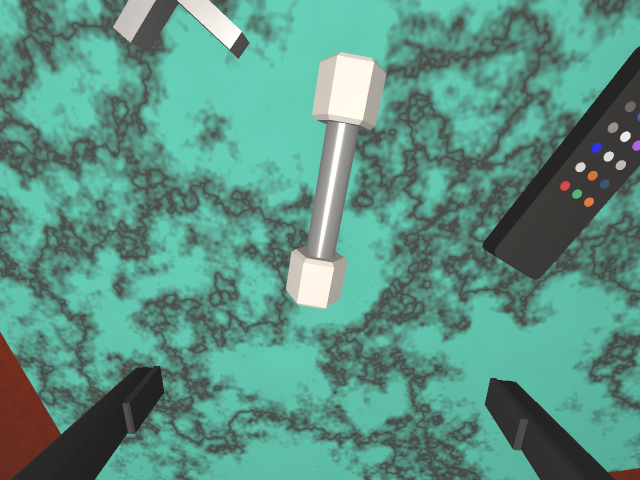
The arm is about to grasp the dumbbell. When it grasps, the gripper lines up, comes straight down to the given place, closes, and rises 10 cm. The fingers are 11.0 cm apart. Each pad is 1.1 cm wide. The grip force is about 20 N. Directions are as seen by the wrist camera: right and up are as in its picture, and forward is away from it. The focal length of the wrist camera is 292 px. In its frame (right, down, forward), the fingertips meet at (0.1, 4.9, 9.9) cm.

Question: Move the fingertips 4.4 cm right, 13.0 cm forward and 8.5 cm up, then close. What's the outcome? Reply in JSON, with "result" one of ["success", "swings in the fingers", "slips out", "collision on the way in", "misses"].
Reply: {"result": "success"}
